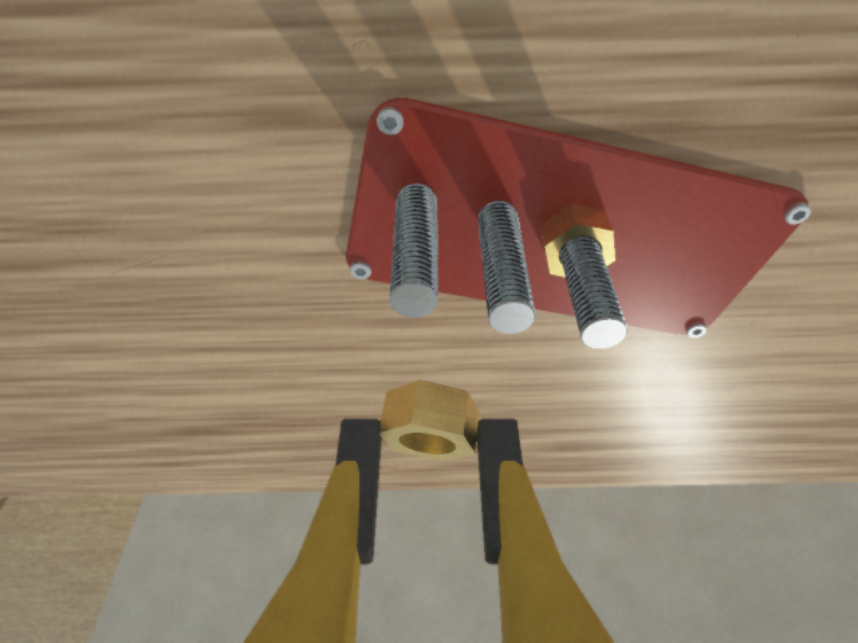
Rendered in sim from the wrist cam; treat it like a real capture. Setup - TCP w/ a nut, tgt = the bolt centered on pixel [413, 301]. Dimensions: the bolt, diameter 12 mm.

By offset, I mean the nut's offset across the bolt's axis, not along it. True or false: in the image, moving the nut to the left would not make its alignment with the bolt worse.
True

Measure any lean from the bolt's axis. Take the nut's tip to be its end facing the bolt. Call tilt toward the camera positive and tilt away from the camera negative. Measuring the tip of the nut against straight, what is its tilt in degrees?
+12°

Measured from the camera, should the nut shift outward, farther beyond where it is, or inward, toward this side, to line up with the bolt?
Inward

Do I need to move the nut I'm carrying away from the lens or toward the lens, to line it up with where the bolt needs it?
I need to move it toward the lens.

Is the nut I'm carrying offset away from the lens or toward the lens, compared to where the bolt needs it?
It's offset away from the lens.

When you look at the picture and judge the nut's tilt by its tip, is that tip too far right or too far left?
The tip is too far right.

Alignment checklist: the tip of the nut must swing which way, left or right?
left
